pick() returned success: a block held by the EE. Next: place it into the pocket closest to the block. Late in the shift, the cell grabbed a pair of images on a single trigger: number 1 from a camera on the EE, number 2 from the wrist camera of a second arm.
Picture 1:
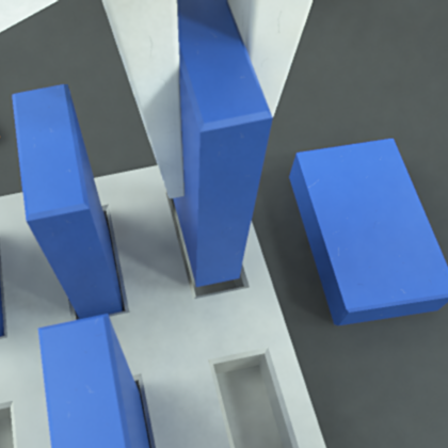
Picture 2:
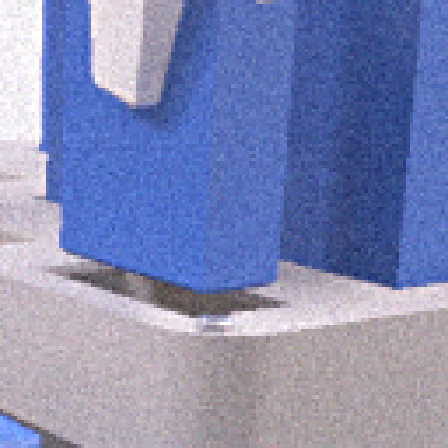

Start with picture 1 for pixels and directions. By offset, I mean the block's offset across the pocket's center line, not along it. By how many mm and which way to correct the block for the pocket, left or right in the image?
0.7 mm right
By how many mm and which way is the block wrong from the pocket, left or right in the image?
0.7 mm left
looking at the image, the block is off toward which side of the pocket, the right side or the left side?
the left side
